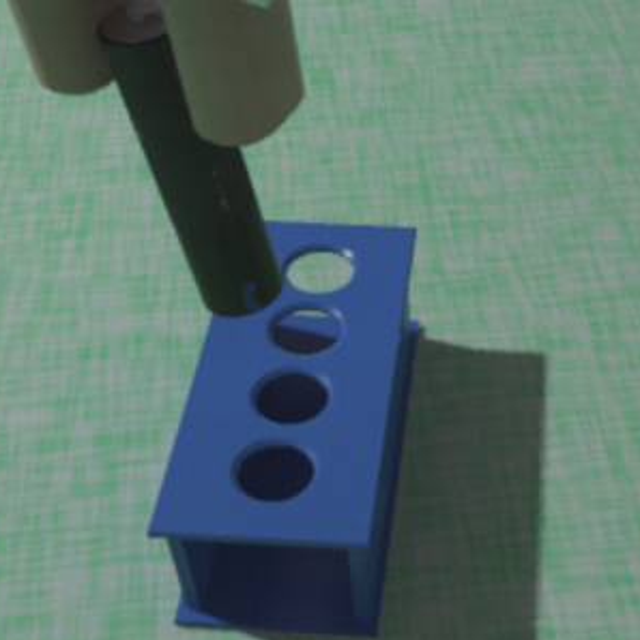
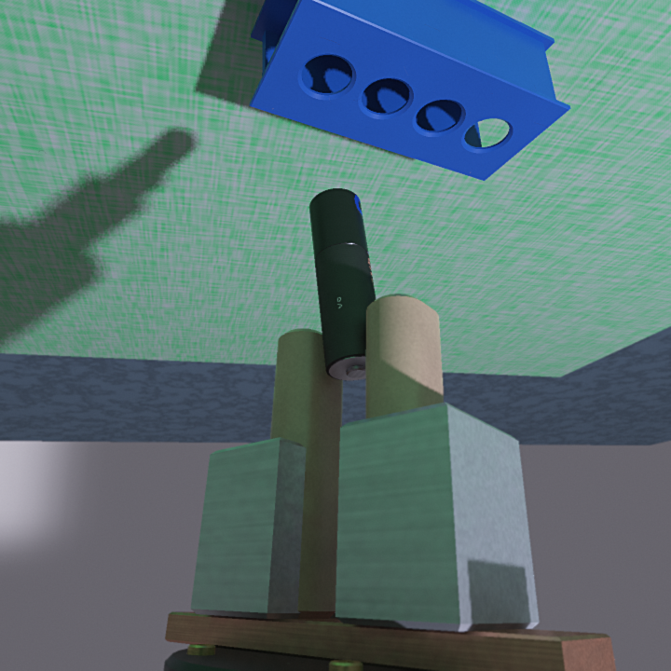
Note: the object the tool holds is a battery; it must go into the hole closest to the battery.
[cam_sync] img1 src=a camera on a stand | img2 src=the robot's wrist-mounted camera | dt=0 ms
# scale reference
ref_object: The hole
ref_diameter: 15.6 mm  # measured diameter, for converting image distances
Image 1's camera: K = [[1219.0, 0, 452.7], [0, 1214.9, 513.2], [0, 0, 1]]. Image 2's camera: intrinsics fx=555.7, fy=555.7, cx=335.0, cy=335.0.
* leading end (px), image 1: [243, 291]
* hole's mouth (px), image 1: [275, 469]
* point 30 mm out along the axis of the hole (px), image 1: [256, 360]
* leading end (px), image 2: [334, 205]
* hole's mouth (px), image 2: [327, 78]
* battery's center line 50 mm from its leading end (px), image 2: [356, 369]
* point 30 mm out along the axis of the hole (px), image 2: [330, 158]
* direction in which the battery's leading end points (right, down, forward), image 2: [-0.10, -0.87, 0.47]
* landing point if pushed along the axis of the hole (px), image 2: [328, 77]
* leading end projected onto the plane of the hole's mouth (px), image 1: [273, 468]
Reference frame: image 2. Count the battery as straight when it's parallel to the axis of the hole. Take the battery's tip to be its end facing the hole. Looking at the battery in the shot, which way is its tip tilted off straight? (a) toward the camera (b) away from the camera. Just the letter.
b
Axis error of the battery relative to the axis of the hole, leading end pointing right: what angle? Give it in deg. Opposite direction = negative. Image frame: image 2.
-3.8
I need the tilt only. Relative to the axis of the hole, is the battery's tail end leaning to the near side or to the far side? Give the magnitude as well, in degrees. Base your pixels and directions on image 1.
far side, 2.3 degrees
